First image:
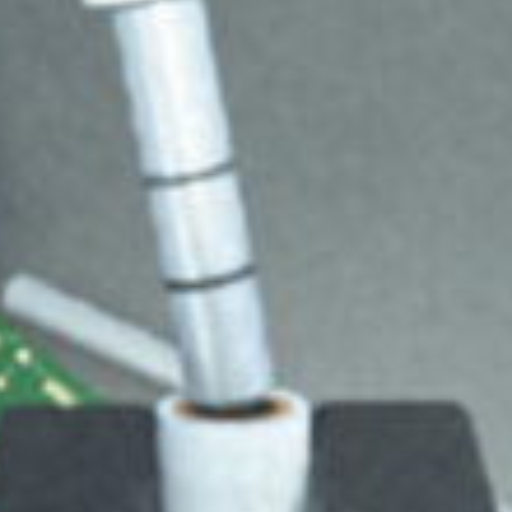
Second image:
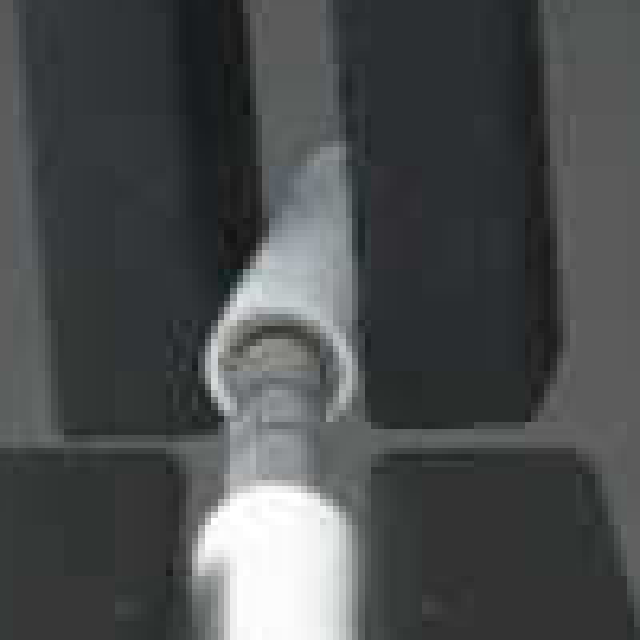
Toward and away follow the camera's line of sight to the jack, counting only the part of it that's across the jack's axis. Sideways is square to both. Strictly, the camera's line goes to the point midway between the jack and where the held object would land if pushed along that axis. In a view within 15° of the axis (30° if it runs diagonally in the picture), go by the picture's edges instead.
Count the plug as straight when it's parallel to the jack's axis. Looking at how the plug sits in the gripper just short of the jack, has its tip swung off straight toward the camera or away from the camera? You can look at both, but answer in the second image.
Its tip has swung 5° away from the camera.
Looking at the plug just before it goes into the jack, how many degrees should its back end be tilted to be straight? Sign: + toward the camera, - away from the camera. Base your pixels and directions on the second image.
-5°
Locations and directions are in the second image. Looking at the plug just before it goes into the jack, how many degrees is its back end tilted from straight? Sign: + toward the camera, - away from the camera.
+5°
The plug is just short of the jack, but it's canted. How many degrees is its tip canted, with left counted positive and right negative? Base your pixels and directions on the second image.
+9°
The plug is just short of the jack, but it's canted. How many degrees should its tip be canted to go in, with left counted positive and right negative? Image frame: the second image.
-9°
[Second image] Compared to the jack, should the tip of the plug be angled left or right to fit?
Right.
